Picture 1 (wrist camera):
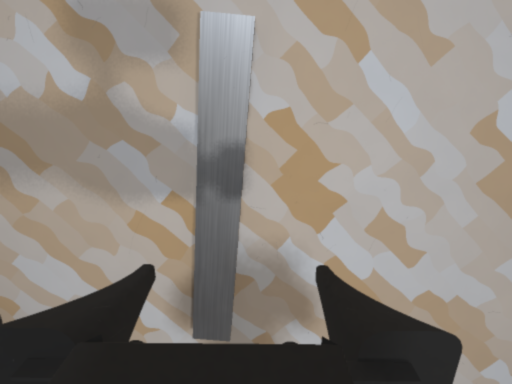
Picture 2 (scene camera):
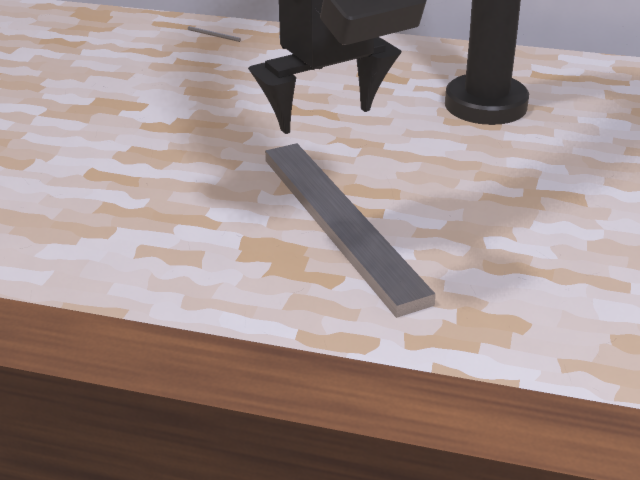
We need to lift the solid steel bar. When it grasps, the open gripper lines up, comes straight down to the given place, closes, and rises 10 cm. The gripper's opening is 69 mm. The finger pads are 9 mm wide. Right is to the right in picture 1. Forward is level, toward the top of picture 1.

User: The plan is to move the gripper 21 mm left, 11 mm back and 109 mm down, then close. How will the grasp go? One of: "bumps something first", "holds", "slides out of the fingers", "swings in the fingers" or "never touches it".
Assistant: holds

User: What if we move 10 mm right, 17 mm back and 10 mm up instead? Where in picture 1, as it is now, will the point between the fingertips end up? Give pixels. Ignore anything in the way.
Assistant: (258, 322)

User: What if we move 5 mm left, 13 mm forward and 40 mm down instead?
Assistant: (231, 209)

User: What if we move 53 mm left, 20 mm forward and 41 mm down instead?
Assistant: (142, 197)

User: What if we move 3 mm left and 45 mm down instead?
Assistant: (236, 227)
